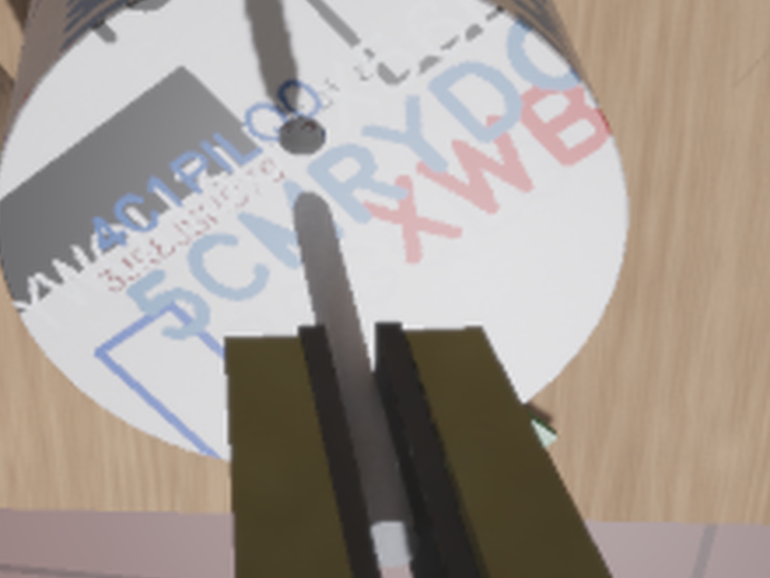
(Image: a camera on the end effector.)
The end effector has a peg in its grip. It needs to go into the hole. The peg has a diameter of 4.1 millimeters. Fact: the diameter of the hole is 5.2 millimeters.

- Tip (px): [308, 200]
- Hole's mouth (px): [302, 136]
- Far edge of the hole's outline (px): [304, 156]
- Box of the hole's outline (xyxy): [277, 116, 326, 156]
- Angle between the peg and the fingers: 0°
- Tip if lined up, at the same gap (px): [306, 178]
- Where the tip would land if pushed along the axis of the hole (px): [303, 158]

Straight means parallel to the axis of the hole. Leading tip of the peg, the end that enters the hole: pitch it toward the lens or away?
Toward the lens

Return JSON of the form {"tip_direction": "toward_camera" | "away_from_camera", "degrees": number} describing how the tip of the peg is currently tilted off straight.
{"tip_direction": "away_from_camera", "degrees": 6}

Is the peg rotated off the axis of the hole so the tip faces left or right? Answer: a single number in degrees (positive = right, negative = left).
-4

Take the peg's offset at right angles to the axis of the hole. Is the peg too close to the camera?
No.
